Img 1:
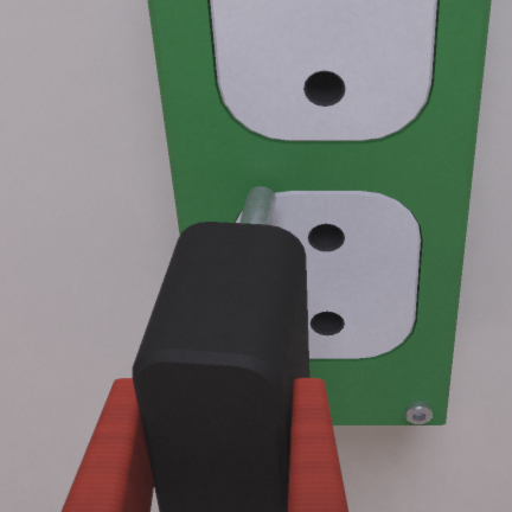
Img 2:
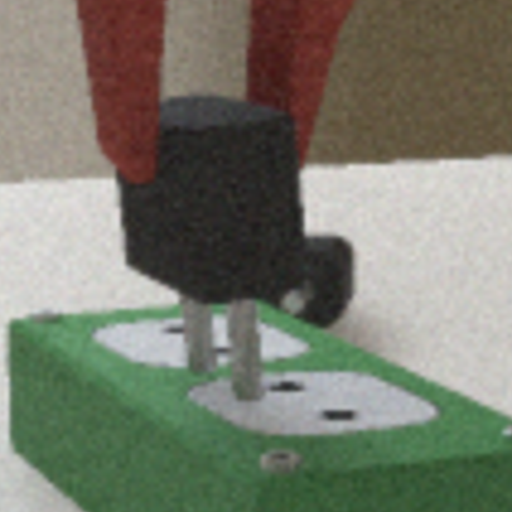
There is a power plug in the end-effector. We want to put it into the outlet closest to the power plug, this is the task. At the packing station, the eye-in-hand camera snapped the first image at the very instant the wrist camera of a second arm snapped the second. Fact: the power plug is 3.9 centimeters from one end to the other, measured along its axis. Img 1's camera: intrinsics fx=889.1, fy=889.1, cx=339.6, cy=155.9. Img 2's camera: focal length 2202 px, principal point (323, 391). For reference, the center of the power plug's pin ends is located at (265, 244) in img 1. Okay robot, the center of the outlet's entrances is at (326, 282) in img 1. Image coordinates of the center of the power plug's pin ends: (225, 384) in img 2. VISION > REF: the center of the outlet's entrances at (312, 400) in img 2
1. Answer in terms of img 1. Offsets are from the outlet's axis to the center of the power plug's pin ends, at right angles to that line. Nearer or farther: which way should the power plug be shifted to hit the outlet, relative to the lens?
Farther
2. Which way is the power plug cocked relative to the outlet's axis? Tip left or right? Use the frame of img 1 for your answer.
Right
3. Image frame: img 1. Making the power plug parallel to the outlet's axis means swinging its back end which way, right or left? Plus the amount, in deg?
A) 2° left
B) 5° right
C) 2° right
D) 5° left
B
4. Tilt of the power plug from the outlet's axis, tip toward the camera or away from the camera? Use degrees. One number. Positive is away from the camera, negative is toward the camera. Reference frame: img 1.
0
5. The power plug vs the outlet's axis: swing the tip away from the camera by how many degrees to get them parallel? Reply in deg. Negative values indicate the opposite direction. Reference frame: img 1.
0
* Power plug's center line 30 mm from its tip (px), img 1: (229, 398)
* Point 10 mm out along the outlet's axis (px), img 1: (326, 327)
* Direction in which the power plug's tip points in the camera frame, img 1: [0.08, -0.58, 0.81]
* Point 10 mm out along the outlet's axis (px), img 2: (311, 330)
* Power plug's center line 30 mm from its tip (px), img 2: (205, 177)
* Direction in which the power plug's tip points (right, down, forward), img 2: [0.08, 0.96, 0.26]
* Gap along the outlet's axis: 1.2 mm
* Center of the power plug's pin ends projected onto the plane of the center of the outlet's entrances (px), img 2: (225, 393)
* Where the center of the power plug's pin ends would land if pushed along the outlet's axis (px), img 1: (266, 238)
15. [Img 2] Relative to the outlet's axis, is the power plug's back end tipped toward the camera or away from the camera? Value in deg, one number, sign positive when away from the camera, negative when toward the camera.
-2
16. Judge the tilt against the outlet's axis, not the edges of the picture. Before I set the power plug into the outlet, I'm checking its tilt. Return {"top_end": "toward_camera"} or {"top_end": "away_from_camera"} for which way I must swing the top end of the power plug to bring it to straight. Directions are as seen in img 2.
{"top_end": "away_from_camera"}
